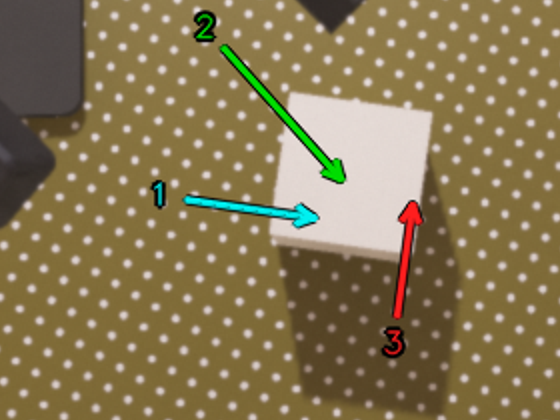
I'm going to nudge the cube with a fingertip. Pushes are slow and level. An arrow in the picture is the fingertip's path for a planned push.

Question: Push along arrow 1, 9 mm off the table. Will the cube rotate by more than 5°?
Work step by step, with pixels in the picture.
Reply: The push goes from (187, 199) to (313, 217).
In the picture, it goes mostly right.
The center of mass is at (350, 181). Projected to the push's height, it's at (350, 187).
The push's line passes below the center of mass.
Pushing right, below the center of mass, turns it counterclockwise.
Answer: Yes
